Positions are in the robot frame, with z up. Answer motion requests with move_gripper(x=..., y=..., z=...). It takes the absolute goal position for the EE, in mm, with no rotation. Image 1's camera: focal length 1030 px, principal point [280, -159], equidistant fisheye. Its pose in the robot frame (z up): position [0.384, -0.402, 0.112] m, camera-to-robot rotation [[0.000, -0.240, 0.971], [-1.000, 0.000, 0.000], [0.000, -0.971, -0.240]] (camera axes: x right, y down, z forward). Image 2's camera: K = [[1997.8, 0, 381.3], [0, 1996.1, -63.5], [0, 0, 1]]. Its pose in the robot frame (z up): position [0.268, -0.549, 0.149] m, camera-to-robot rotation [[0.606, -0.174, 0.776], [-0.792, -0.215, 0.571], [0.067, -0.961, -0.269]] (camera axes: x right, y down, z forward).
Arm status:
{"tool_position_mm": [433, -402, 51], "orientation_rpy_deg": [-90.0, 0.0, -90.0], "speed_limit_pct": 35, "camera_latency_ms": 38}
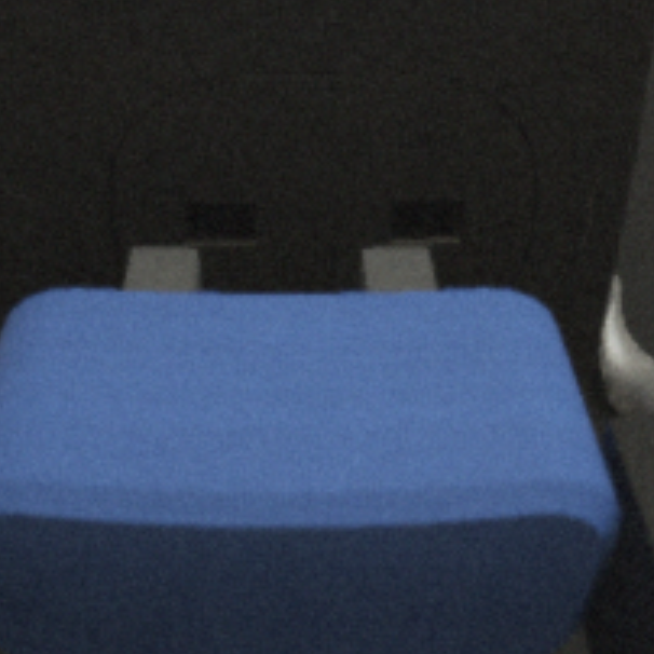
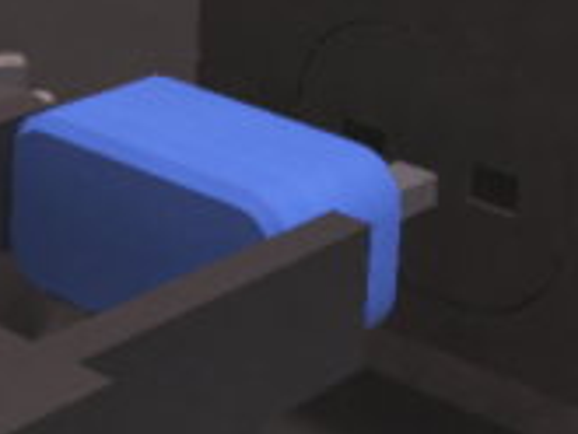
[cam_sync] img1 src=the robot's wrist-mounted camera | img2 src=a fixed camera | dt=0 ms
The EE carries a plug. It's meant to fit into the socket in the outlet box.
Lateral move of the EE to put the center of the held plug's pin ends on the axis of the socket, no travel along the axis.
move_gripper(x=433, y=-407, z=48)
